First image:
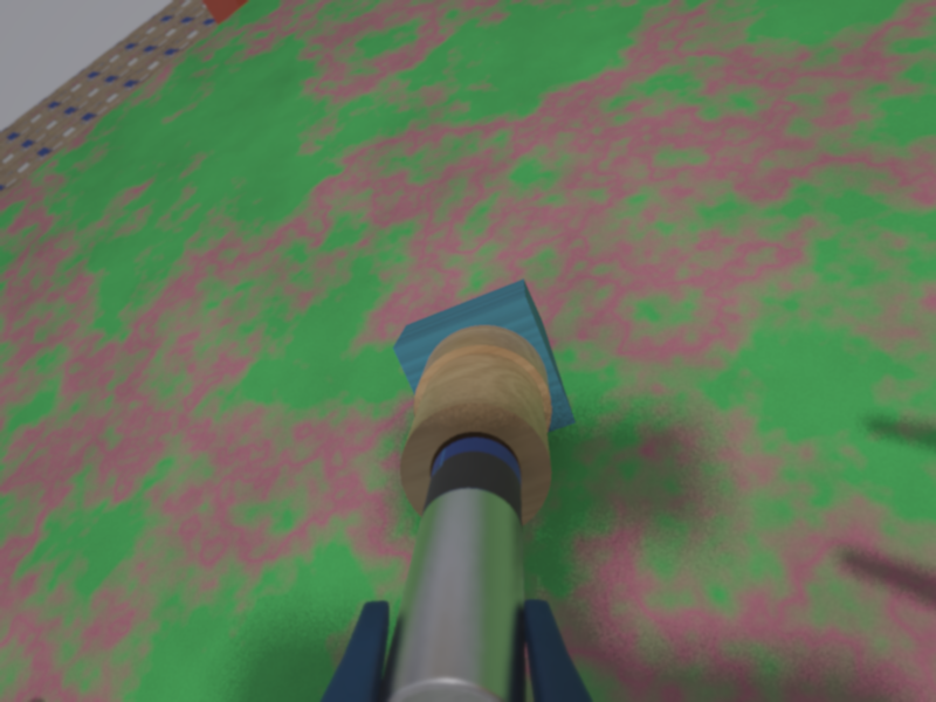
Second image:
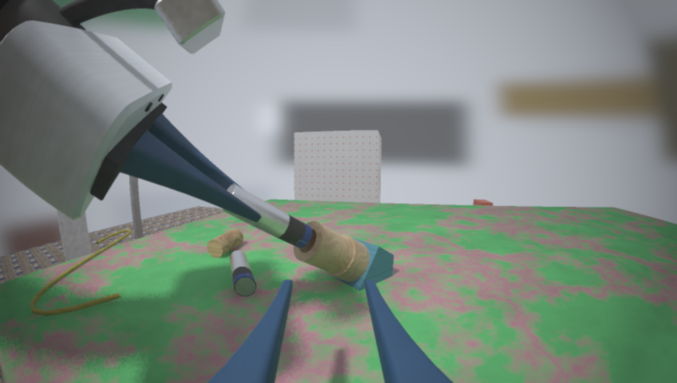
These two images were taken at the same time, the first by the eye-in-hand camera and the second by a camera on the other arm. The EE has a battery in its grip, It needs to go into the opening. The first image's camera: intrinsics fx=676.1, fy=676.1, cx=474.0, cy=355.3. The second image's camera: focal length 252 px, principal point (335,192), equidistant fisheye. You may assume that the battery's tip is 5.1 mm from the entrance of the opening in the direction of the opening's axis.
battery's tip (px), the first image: (476,477)
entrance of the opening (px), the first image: (475,473)
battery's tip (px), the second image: (303,236)
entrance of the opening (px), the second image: (307,240)
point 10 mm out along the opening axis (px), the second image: (297,235)
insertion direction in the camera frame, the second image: [0.67, 0.46, 0.58]
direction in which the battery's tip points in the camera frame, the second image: [0.67, 0.46, 0.58]
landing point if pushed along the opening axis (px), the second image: (308,239)
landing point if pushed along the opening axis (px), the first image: (477,466)
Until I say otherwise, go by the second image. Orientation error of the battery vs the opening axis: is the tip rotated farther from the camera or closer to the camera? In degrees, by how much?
0.0°
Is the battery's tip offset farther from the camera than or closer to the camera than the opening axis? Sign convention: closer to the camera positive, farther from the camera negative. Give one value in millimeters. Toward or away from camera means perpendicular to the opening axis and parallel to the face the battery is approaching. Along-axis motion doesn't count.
1
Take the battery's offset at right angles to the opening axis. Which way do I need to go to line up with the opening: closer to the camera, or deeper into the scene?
Deeper into the scene.
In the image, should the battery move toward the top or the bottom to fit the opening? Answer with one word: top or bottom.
bottom
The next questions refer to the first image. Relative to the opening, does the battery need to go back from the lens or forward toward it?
Back from the lens, 2 mm.
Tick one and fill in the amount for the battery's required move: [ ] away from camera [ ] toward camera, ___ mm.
Away from camera, 2 mm
